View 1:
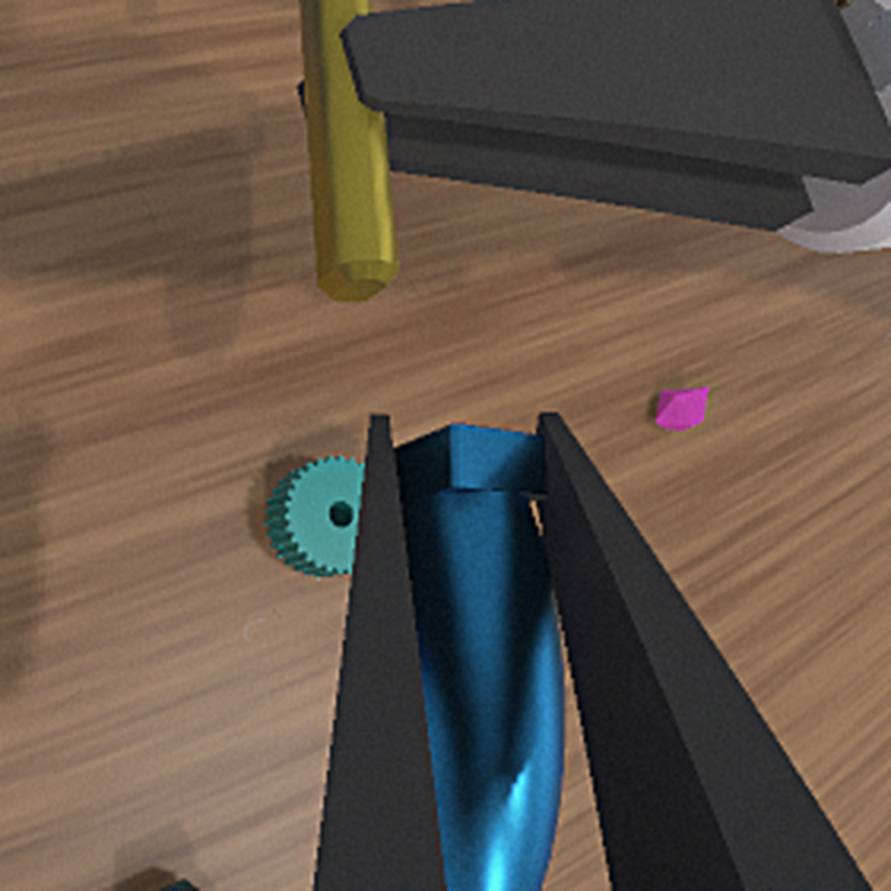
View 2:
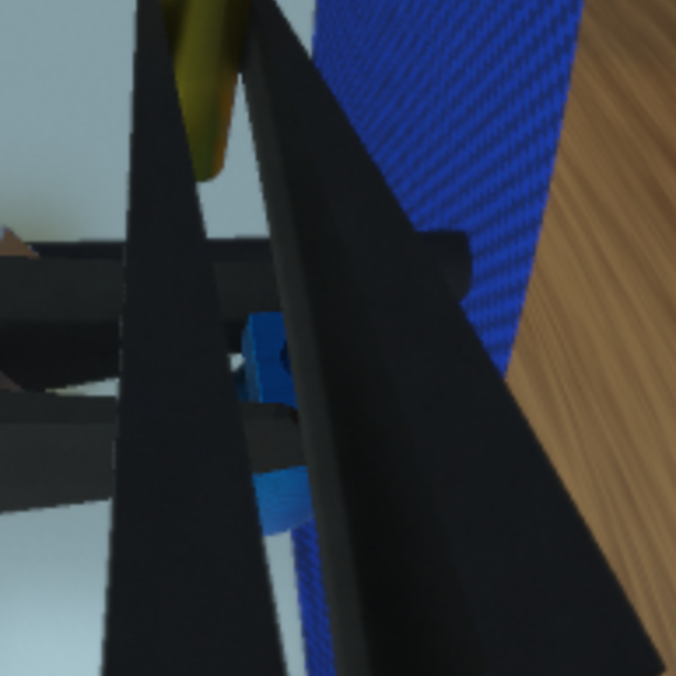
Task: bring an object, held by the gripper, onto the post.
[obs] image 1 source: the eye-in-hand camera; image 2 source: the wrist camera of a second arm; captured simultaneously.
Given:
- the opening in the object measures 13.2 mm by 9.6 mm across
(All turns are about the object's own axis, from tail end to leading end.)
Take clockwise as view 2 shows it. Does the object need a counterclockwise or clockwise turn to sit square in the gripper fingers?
Clockwise
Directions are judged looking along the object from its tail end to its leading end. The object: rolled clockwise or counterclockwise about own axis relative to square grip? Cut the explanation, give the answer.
Clockwise
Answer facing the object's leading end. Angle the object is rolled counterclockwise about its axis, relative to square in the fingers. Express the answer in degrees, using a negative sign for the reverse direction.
27
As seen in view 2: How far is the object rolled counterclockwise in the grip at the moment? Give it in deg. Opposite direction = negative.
27
